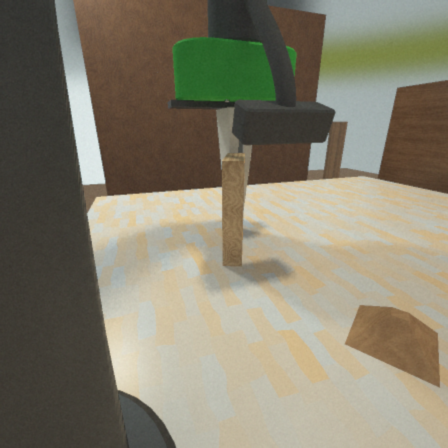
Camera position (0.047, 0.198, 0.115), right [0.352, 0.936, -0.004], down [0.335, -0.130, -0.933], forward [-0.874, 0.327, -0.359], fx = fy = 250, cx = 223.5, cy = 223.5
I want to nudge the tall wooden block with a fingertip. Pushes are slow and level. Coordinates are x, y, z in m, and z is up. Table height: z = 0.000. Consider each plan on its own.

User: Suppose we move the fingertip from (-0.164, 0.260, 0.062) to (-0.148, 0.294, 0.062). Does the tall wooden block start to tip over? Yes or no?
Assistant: Yes

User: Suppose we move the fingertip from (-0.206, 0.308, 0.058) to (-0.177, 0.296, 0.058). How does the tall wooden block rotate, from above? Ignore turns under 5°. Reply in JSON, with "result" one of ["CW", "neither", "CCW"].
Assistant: {"result": "neither"}
